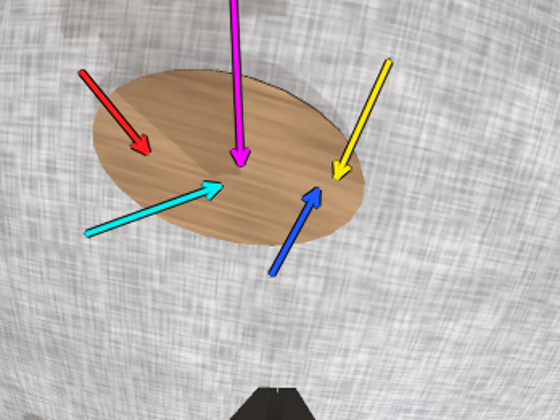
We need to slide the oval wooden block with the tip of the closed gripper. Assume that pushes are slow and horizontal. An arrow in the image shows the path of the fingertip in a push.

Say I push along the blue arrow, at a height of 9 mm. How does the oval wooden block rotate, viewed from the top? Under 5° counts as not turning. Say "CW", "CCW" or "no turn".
CCW
